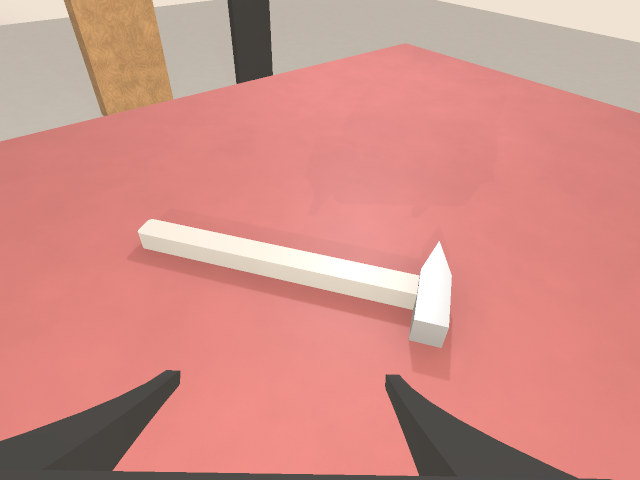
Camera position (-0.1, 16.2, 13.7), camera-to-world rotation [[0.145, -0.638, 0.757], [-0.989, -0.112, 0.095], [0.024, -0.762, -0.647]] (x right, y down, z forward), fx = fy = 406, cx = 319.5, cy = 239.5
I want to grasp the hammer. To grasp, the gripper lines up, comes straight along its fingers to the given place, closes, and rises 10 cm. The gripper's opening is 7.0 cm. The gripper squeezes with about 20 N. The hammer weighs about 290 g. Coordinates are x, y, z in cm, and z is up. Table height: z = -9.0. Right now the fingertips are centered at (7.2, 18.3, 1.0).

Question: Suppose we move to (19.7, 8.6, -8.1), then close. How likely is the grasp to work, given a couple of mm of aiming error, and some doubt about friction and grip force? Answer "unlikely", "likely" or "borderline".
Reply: unlikely

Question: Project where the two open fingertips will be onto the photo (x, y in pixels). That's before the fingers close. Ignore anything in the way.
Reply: (412, 308) and (512, 310)

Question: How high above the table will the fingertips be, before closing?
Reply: 0.9 cm

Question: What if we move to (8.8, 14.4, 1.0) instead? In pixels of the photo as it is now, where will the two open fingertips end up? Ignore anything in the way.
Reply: (299, 352) and (492, 356)

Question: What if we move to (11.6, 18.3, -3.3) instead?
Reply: (232, 345) and (374, 347)

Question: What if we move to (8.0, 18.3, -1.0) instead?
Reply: (199, 386) and (379, 389)

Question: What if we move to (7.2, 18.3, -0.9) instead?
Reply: (190, 404) and (378, 408)
